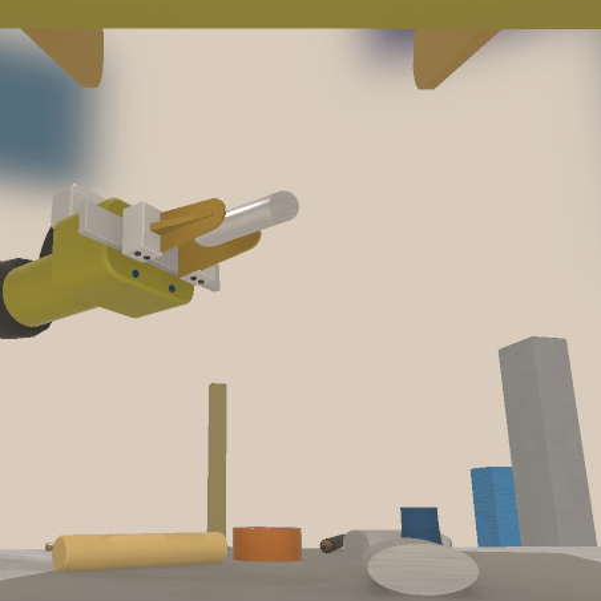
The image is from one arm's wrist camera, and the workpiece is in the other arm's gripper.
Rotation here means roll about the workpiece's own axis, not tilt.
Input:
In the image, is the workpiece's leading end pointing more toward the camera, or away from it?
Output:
toward
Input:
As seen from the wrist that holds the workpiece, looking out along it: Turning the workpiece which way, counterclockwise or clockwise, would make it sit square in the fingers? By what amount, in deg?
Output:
29° counterclockwise
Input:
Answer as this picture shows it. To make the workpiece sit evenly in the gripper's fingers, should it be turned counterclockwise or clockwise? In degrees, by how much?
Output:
29° clockwise
